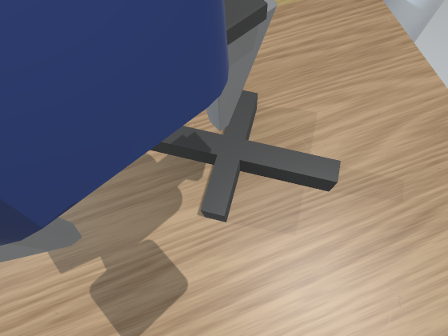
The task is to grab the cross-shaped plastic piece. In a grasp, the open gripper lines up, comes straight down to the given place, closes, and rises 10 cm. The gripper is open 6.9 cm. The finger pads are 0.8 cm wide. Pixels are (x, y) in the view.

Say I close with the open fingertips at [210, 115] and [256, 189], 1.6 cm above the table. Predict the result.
It's held firmly, and lifts cleanly.
